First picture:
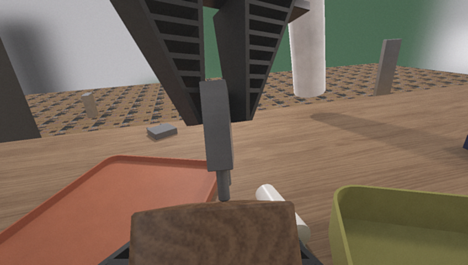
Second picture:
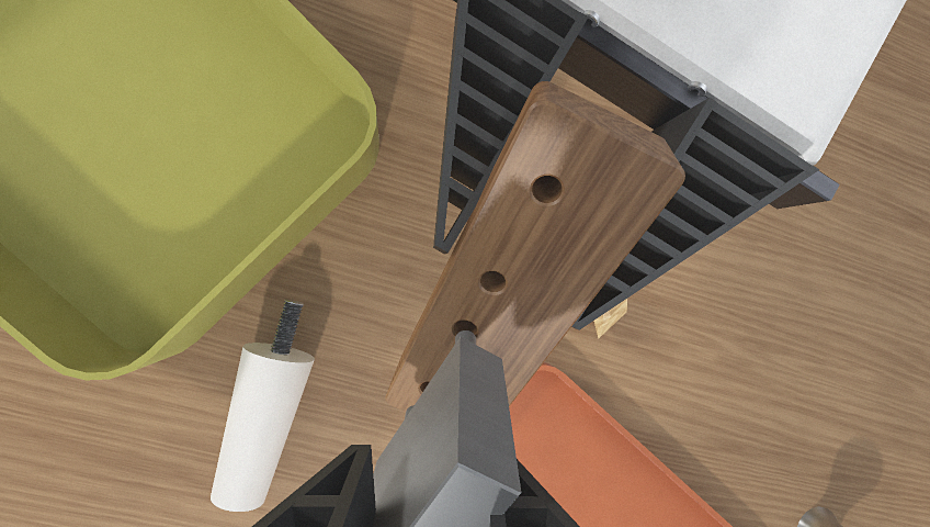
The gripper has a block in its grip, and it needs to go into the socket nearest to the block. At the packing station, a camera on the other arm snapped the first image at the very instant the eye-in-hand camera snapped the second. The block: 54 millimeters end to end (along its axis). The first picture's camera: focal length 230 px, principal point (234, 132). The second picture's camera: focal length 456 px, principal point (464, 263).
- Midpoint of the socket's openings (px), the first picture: (225, 201)
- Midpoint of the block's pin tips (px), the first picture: (225, 191)
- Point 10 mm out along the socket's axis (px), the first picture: (224, 181)
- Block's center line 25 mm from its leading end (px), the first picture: (221, 144)
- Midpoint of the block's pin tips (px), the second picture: (439, 376)
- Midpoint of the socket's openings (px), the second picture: (446, 362)
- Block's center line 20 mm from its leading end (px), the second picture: (435, 425)
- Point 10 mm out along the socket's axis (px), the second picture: (438, 389)
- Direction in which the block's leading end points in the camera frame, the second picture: [0.00, -0.33, 0.94]
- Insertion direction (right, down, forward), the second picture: [0.16, -0.54, 0.82]
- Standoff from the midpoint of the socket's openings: 4.7 mm
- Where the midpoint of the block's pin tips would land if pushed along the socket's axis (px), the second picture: (443, 364)
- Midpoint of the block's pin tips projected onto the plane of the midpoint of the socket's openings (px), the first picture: (226, 201)

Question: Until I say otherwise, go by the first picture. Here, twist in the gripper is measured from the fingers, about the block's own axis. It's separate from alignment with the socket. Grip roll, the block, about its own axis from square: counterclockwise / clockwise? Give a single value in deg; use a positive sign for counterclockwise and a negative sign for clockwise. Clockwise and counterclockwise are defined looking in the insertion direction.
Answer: -31

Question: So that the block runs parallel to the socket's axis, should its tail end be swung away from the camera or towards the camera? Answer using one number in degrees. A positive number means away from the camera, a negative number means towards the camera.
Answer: 17

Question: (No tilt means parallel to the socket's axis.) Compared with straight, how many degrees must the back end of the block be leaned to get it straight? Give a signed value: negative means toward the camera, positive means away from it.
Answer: +17°

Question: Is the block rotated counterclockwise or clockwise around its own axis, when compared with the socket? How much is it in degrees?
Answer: 7 deg clockwise

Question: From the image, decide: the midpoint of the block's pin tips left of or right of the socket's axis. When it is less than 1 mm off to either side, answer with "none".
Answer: none

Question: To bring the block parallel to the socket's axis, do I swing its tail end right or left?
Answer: Right

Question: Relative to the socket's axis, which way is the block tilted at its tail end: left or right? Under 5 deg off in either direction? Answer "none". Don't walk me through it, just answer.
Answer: none

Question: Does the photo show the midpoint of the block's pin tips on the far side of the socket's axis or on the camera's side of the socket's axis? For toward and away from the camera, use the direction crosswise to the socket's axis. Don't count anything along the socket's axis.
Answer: Far side

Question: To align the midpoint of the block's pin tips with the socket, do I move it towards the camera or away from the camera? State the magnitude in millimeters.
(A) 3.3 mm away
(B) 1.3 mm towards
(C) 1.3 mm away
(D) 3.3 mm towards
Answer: B

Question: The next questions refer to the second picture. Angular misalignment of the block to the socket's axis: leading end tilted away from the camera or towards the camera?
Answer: Away

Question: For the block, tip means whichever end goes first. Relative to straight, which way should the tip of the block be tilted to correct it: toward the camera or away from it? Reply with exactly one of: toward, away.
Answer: toward

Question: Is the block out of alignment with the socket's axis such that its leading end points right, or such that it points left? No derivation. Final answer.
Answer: Left

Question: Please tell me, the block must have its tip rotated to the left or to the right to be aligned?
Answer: To the right.

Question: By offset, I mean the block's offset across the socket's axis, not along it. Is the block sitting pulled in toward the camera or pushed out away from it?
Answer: Pushed out away from the camera, 1.1 mm.

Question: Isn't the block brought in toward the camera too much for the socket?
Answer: No
